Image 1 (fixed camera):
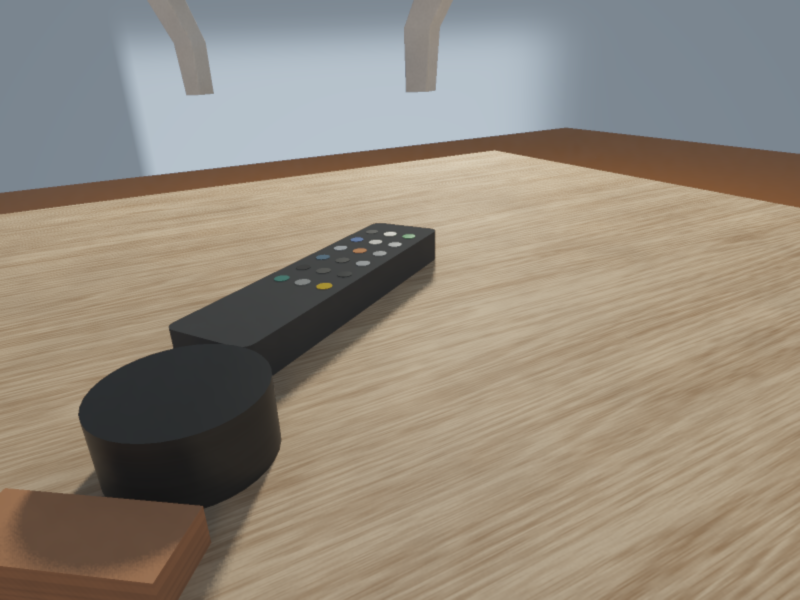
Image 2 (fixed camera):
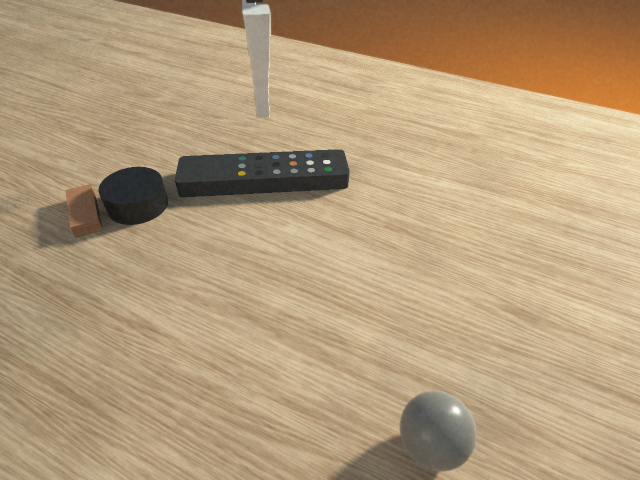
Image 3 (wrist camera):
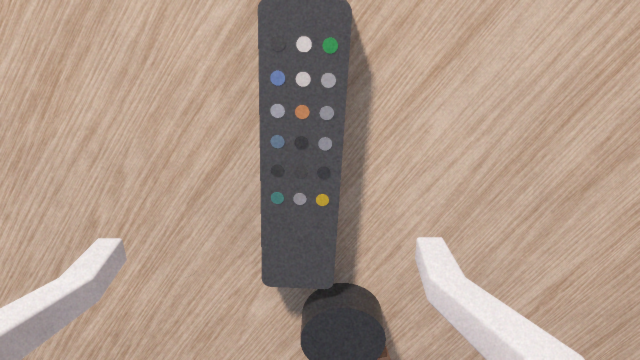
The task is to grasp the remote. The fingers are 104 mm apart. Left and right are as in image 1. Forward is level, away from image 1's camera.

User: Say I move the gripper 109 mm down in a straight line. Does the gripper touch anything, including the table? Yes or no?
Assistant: Yes
